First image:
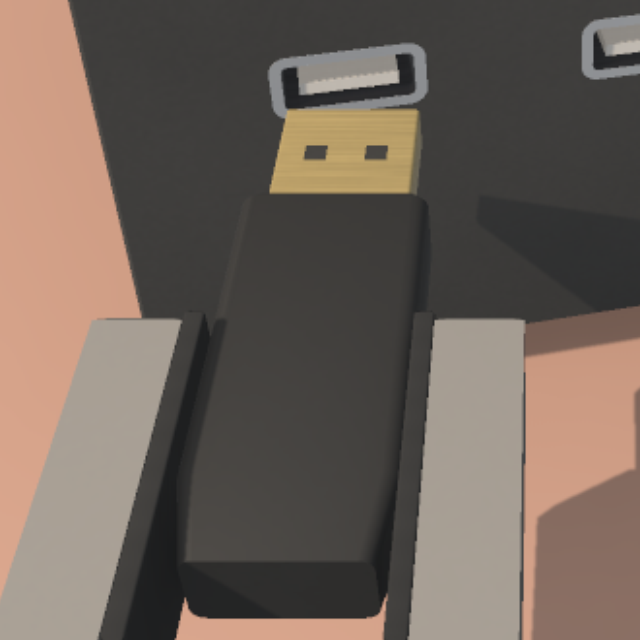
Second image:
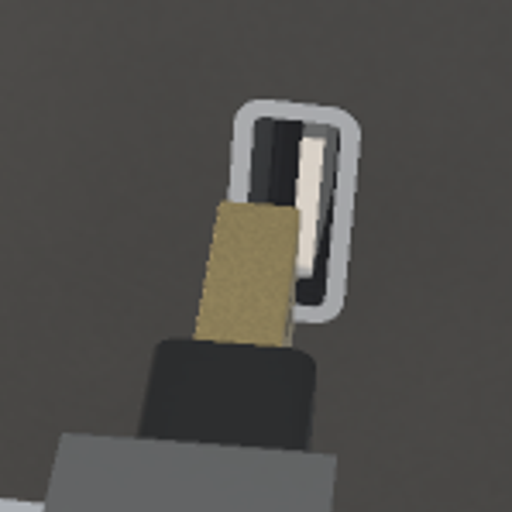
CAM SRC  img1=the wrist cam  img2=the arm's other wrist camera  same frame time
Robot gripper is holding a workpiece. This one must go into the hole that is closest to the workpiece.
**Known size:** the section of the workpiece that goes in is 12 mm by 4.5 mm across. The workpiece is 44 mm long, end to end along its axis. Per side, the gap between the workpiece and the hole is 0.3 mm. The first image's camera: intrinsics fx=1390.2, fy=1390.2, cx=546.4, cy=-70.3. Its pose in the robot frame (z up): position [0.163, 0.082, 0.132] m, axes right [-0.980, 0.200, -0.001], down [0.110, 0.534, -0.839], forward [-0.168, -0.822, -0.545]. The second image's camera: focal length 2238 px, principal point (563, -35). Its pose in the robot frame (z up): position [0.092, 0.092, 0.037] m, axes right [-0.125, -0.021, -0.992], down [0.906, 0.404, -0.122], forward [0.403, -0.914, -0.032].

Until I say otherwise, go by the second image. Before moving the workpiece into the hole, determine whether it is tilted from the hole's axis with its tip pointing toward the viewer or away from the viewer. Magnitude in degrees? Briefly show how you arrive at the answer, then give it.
Tip at (256, 280)
10 mm back along its center line: (235, 411)
If it were straight, that would be at (228, 381)
The difference has a component of 30.0 px away from the viewer
At about 15.71 px/mm, that's 30.0 / 15.71 = 1.9 mm
Its rear end leans asin(1.9 / 10) = 11° that way, so its tip points toward the viewer
=> toward, 11 deg
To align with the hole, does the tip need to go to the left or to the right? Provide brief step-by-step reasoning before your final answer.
Tip at (256, 280), hole at (290, 213)
Gap along the axis ≈ 7.7 mm
Pushed straight in, it lands at (275, 211)
Its miss has a component of 14.5 px to the left
Scale that way ≈ 16.78 px/mm
Offset = 14.5 / 16.78 = 0.9 mm
=> right
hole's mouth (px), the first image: (349, 81)
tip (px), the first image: (355, 126)
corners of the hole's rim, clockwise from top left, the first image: (279, 68), (413, 51), (416, 93), (285, 110)
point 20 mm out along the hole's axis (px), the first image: (369, 228)
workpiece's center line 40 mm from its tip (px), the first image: (289, 536)
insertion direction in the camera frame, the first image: [-0.20, -0.53, 0.82]
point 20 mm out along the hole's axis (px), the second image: (238, 408)
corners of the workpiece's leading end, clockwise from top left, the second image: (220, 197), (301, 204), (291, 358), (213, 351)
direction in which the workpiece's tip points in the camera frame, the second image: [0.00, -0.58, 0.81]
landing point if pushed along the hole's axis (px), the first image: (348, 74)
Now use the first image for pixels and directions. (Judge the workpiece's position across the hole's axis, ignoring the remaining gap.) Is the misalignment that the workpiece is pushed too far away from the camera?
No
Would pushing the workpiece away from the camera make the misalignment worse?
No
